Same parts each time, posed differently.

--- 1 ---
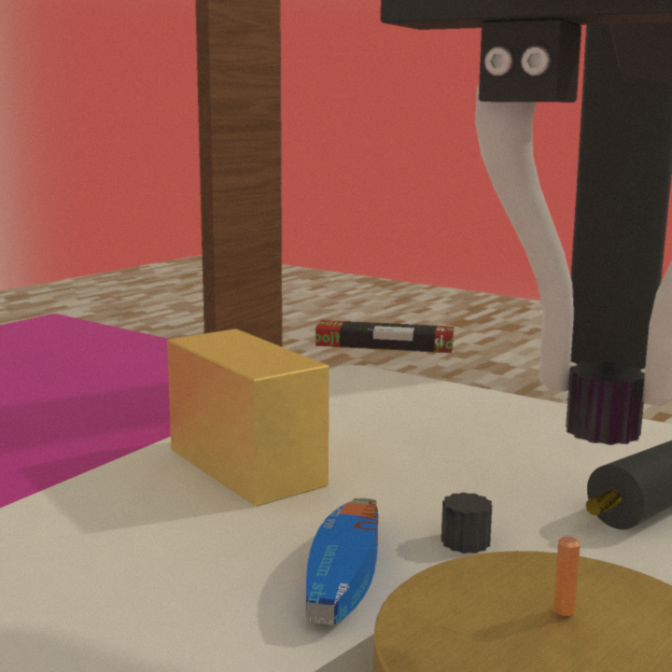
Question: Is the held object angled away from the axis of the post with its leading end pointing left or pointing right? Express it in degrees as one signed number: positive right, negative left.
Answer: 0
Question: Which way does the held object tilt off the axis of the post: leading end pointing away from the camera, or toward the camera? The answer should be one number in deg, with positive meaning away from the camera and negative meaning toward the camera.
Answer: 0
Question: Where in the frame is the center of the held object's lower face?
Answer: (602, 431)
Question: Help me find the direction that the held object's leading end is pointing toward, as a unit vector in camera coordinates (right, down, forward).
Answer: [-0.01, 0.97, 0.24]

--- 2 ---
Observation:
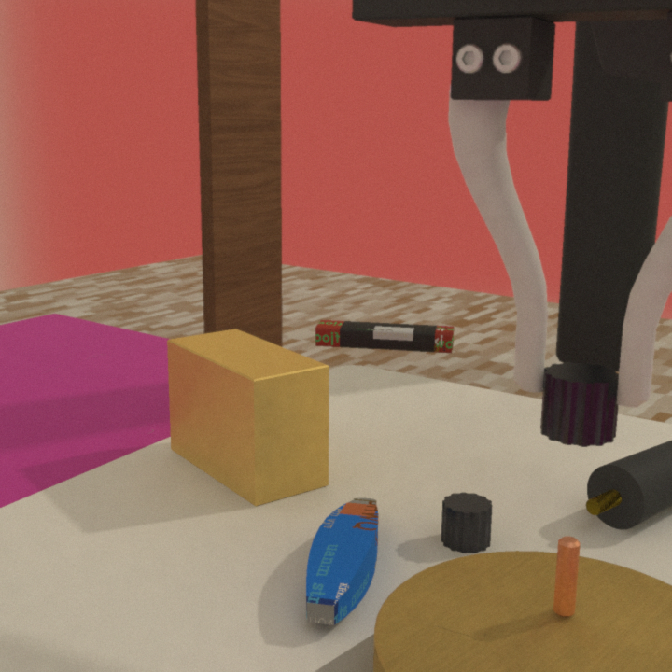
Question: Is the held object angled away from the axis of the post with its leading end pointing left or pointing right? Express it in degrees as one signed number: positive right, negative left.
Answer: 0
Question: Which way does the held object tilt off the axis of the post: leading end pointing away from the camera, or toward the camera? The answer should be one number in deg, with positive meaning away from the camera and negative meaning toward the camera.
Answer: 0
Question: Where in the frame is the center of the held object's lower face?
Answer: (577, 433)
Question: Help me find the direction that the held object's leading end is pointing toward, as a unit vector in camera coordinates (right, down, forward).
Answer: [-0.01, 0.97, 0.24]

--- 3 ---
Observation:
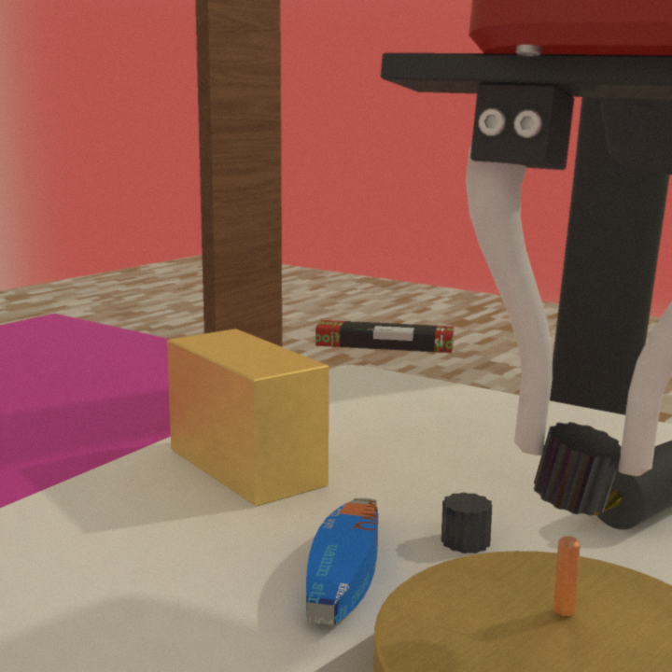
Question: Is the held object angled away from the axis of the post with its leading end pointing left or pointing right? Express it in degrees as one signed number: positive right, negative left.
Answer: -11
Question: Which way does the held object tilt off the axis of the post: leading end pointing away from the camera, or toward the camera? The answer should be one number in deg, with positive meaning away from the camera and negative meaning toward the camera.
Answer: 3
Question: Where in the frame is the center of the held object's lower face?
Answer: (569, 495)
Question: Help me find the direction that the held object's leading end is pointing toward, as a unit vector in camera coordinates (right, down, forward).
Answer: [-0.18, 0.92, 0.34]

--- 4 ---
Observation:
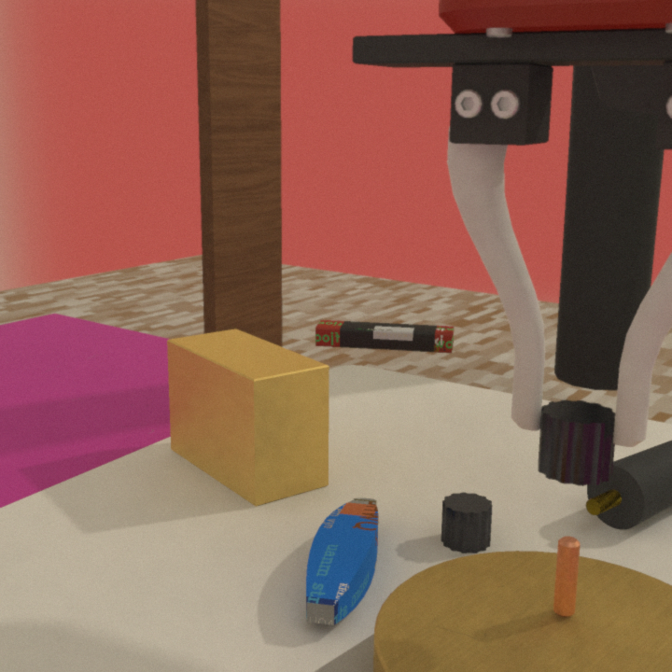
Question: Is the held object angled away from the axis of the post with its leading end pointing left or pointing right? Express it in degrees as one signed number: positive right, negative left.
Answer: 0
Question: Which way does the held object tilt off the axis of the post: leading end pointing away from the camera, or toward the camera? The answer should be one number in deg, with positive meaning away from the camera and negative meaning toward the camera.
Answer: 0
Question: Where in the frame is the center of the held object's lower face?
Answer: (574, 471)
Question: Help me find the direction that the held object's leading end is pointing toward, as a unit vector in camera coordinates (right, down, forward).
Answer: [-0.01, 0.97, 0.24]

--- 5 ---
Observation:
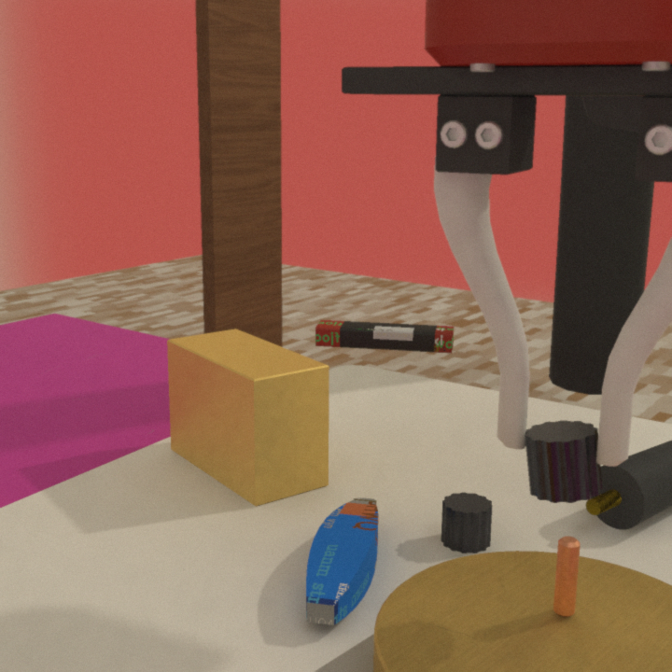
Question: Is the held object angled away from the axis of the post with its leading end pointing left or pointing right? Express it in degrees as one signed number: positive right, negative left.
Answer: 8
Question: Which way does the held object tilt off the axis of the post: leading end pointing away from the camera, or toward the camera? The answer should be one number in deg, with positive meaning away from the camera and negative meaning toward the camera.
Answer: -2
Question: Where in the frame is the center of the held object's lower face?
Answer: (565, 489)
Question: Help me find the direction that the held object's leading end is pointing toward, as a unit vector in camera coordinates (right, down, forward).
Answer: [0.13, 0.98, 0.17]

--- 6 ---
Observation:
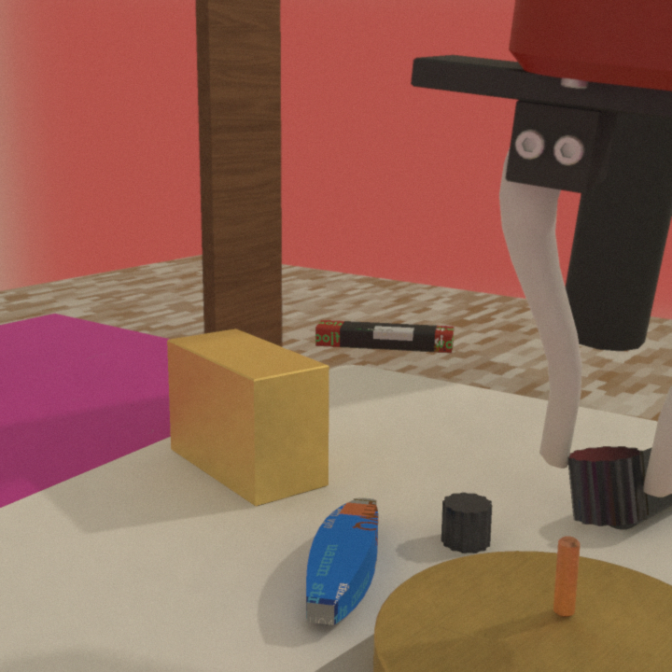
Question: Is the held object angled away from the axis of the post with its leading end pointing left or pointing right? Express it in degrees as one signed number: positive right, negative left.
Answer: 10
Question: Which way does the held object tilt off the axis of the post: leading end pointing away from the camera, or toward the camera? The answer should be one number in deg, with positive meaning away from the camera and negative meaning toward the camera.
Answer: -9
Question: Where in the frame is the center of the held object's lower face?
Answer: (610, 516)
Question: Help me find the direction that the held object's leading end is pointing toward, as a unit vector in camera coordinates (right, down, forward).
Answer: [0.11, 0.99, 0.04]

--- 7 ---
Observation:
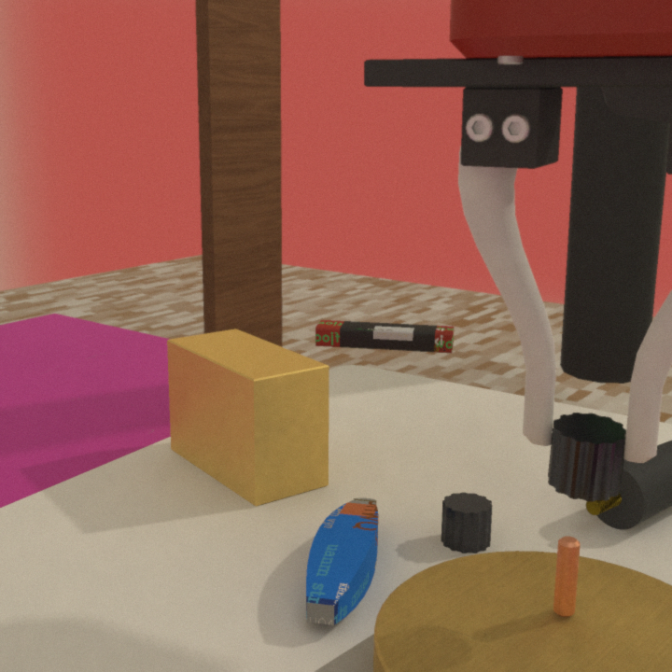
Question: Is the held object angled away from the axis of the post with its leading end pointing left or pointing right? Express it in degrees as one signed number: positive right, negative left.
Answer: -2
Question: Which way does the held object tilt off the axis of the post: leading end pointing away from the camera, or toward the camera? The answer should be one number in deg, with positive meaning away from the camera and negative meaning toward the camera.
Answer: 6
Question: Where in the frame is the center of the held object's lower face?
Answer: (583, 483)
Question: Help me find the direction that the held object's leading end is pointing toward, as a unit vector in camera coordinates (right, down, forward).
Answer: [-0.01, 0.94, 0.34]
